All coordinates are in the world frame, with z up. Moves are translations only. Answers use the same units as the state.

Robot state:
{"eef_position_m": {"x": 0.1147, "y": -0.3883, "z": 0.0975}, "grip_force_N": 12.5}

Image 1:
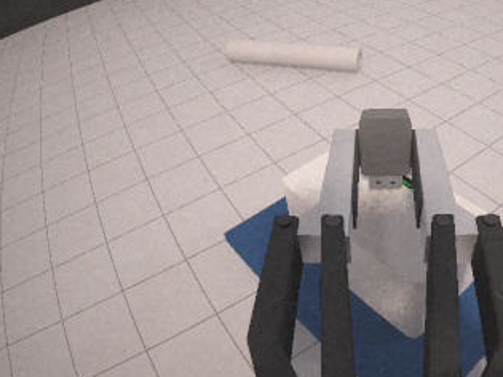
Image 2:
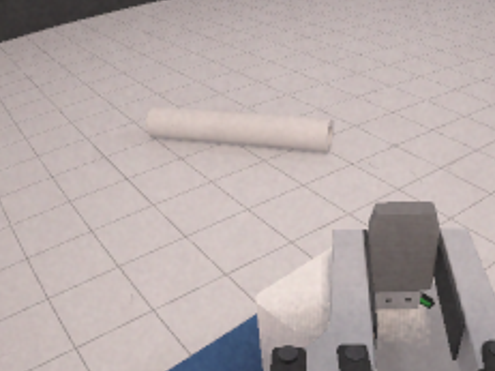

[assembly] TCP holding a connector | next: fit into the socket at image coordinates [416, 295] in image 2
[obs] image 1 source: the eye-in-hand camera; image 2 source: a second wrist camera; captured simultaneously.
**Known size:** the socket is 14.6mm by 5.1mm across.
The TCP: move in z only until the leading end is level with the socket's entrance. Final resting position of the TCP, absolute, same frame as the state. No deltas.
{"x": 0.1147, "y": -0.3883, "z": 0.0958}
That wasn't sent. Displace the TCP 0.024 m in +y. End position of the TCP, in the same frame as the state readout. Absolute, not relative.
{"x": 0.1147, "y": -0.3643, "z": 0.0975}
